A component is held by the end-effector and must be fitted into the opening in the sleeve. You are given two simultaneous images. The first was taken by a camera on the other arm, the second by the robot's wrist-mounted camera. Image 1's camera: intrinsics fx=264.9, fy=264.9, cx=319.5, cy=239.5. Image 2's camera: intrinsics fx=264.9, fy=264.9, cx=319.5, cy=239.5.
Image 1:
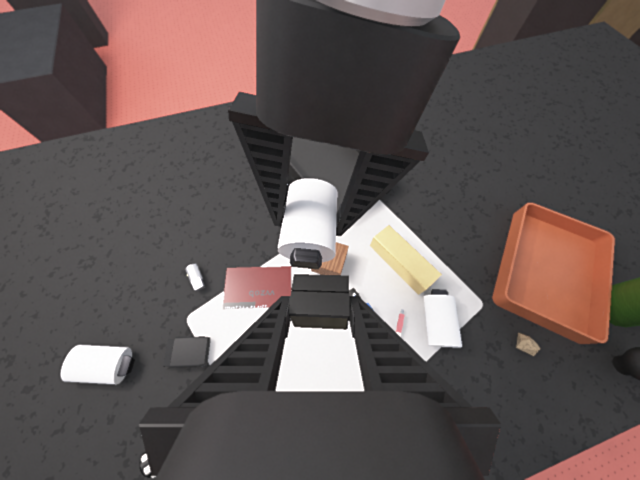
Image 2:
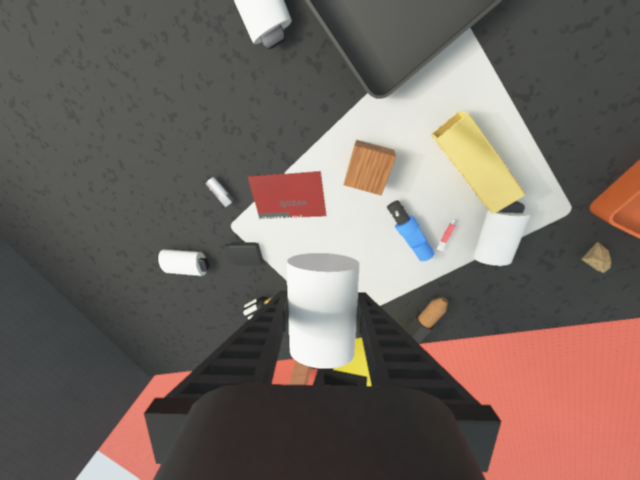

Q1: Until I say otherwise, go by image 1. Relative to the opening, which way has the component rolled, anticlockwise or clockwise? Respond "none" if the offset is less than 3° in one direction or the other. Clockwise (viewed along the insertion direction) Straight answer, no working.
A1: anticlockwise
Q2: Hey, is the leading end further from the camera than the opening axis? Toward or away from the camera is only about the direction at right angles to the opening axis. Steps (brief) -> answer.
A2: Image 1: leading end at (305, 265), opening at (321, 282)
Image 2: leading end at (322, 364), opening at (339, 383)
Let g be the gap along the axis, d the offset away from image 1's camera, and s the offset to the right in image 1
s ≈ -10.9 mm
In image 1 it looks 9.8 mm out along the axis: 0.89 g - 0.45 d - 0.02 s = 9.8
In image 2 it looks 9.4 mm out along the axis: 0.67 g + 0.74 d - 0.03 s = 9.4
Solving: g = 11.6 mm, d = 1.7 mm
Final answer: yes
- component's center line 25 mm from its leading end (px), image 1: (308, 233)
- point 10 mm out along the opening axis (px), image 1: (322, 267)
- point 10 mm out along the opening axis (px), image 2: (340, 370)
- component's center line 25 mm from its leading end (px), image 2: (322, 328)
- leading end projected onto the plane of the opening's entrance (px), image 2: (321, 379)
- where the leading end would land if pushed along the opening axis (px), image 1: (303, 282)
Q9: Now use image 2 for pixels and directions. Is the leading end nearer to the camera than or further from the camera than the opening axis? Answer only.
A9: further
